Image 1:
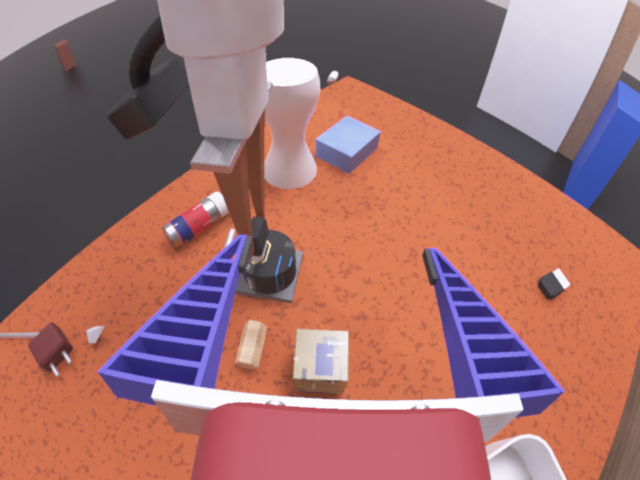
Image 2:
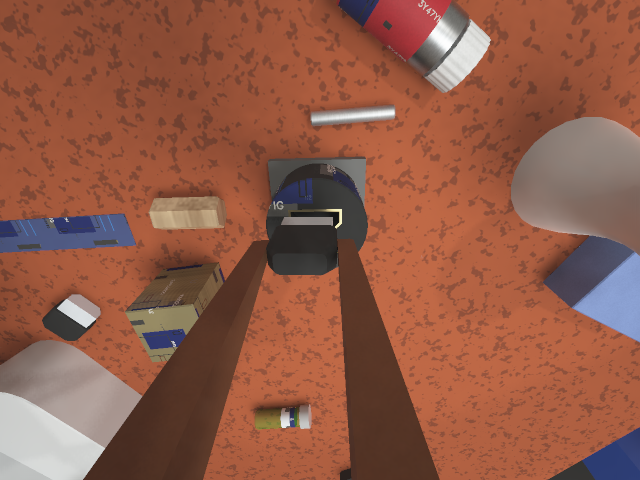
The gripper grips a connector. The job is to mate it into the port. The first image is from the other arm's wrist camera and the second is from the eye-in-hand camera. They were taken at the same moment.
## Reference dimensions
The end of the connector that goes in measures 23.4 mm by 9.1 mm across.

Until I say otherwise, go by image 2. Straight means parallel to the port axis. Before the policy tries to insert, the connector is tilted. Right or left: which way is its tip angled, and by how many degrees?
Right, 3 degrees
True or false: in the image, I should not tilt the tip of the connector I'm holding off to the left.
False
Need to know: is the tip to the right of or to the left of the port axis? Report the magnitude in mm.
2.9 mm left
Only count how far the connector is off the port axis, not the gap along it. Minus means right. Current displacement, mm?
2.9 mm
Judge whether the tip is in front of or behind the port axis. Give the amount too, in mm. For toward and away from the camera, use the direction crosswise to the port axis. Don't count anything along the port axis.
0.5 mm behind
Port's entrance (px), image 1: (261, 251)
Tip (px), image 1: (260, 251)
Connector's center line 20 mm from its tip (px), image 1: (257, 238)
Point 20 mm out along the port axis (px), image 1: (259, 238)
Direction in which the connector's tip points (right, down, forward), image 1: [-0.02, 0.55, 0.83]
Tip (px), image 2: (309, 225)
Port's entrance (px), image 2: (315, 220)
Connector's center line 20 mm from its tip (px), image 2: (304, 244)
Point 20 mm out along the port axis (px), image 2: (313, 238)
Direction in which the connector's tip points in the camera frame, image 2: [0.06, -0.44, 0.89]
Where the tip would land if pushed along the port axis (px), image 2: (309, 221)
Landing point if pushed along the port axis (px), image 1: (261, 254)
